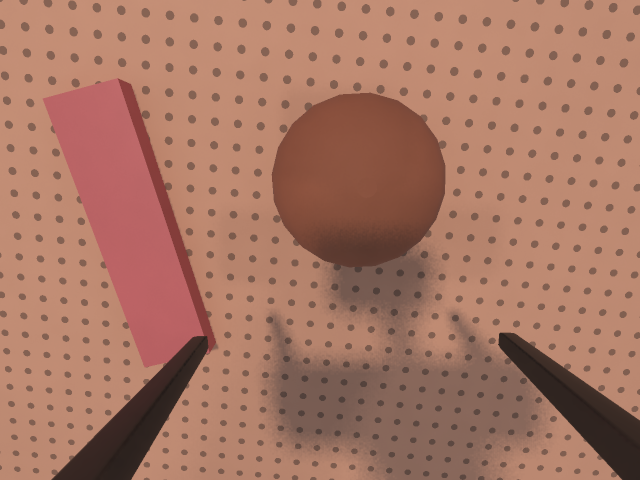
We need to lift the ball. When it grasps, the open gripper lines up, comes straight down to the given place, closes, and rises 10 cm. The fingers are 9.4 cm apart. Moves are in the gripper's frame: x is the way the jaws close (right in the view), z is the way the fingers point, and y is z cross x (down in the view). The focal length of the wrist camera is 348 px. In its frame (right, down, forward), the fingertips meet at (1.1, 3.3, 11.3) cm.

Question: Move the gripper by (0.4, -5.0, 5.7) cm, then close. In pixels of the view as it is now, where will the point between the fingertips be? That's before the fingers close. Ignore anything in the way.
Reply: (351, 178)

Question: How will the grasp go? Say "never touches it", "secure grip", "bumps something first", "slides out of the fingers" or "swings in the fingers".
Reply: secure grip
